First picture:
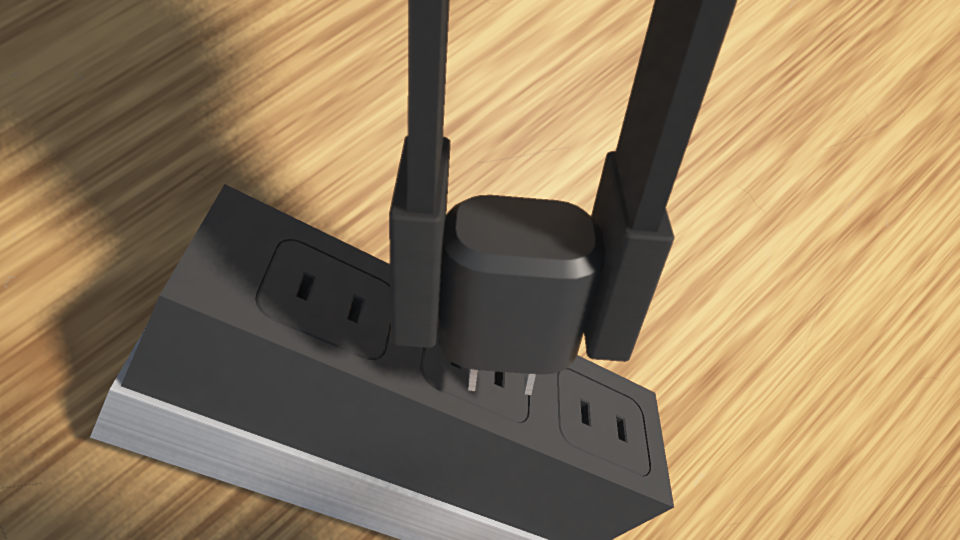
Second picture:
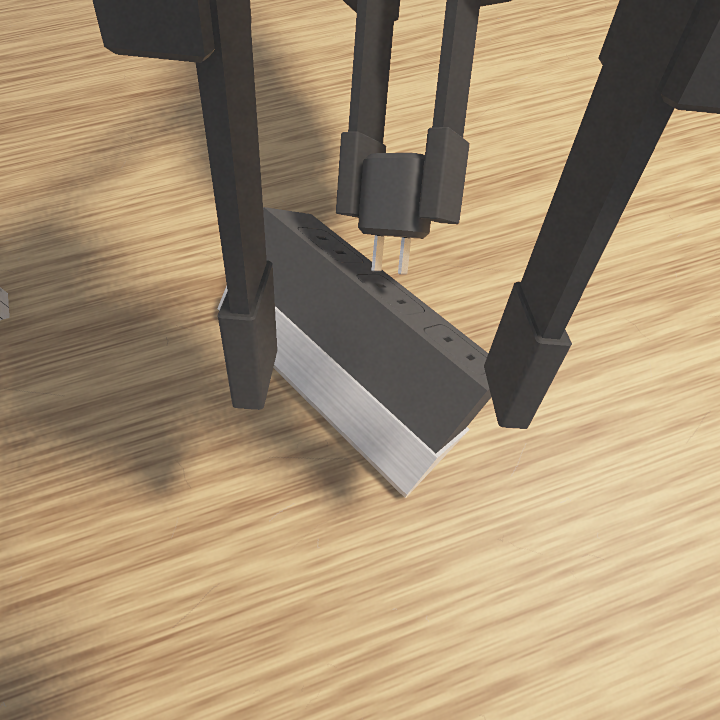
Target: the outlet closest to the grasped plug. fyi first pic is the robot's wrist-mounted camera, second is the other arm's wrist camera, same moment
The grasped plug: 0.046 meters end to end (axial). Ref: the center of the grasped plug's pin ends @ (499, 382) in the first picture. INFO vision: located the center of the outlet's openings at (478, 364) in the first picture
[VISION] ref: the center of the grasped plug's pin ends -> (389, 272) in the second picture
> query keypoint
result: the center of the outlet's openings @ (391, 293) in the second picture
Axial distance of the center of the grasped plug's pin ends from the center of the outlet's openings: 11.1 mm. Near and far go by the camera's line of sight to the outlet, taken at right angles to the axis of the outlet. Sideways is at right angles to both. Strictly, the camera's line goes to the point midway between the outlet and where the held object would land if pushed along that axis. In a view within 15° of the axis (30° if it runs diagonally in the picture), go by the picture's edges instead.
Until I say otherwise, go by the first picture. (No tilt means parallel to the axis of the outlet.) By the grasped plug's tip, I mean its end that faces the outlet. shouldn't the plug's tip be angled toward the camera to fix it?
yes
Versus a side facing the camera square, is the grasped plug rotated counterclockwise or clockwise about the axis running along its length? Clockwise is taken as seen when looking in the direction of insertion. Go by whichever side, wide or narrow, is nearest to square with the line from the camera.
counterclockwise
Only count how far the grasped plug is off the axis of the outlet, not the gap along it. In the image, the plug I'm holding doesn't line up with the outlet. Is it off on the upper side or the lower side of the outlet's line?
lower
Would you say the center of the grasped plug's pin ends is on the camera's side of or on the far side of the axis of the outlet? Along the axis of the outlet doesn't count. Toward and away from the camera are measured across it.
camera's side
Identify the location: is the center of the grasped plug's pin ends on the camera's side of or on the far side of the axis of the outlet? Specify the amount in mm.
11 mm to the camera's side
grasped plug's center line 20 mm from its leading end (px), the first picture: (509, 323)
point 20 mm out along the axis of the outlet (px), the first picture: (524, 321)
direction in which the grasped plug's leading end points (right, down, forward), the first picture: [-0.08, 0.73, 0.68]
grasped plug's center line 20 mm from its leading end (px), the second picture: (394, 224)
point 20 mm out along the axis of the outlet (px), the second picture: (413, 256)
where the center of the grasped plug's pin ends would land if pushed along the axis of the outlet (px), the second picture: (376, 294)
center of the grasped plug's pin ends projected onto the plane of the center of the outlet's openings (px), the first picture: (473, 405)
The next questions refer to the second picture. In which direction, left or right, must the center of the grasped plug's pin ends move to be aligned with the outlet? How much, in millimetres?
5 mm right
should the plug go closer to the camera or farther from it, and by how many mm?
farther from the camera, 11 mm
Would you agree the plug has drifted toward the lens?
Yes
